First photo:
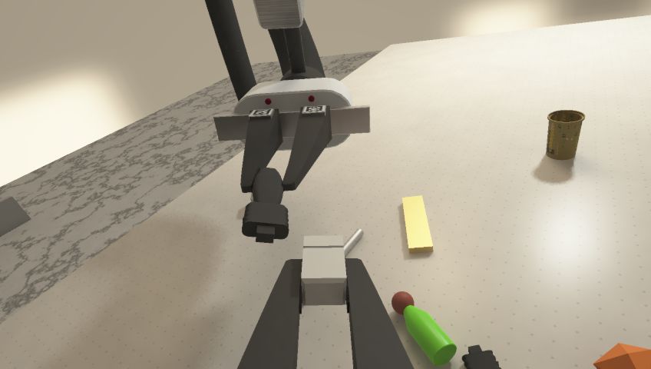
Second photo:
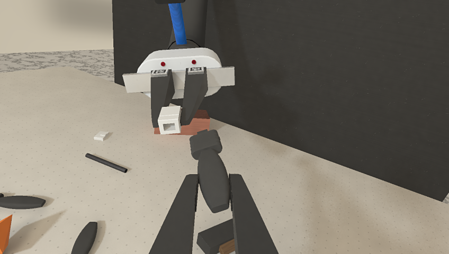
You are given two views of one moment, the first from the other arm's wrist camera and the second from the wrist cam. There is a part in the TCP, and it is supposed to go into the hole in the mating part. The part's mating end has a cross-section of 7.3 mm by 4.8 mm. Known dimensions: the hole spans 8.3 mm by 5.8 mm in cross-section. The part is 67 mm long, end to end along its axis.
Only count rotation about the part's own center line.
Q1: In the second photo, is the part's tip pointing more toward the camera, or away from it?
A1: Away

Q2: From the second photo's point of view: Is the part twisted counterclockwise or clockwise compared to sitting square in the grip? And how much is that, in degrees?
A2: Counterclockwise, 15°
